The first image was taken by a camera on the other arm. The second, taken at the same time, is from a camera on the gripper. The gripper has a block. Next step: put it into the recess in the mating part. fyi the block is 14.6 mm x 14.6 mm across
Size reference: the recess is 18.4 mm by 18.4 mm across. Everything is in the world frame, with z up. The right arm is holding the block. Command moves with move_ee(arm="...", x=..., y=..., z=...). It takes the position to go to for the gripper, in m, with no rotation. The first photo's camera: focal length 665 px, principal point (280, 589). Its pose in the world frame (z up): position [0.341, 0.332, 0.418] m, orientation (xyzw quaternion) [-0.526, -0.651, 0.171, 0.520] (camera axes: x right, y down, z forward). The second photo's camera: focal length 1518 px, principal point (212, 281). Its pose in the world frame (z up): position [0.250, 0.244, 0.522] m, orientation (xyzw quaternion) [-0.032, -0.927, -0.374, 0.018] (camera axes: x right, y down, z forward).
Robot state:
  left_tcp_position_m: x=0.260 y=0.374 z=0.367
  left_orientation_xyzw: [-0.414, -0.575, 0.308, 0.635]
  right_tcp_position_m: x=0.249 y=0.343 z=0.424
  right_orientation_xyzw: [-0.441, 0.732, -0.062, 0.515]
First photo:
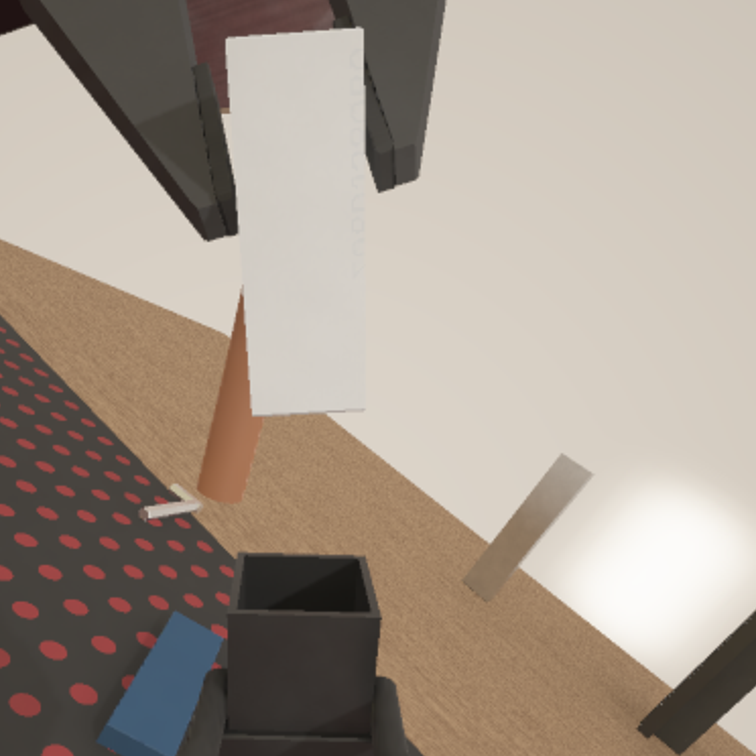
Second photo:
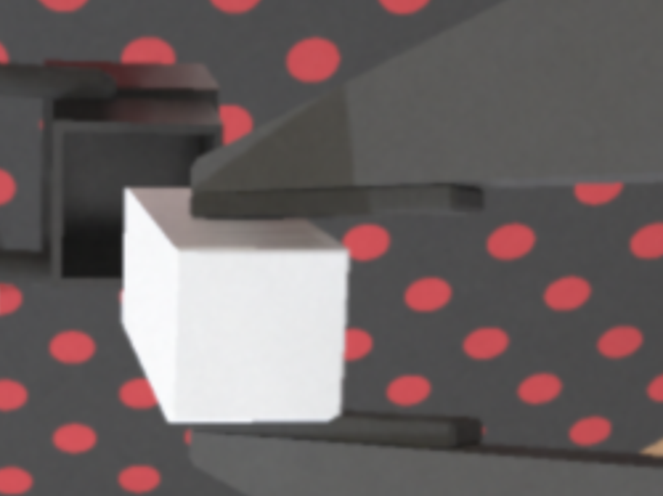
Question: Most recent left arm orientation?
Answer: [-0.414, -0.575, 0.308, 0.635]
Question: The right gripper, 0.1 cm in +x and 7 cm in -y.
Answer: move_ee(arm="right", x=0.250, y=0.273, z=0.424)
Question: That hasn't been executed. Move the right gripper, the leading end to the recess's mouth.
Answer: move_ee(arm="right", x=0.255, y=0.354, z=0.402)
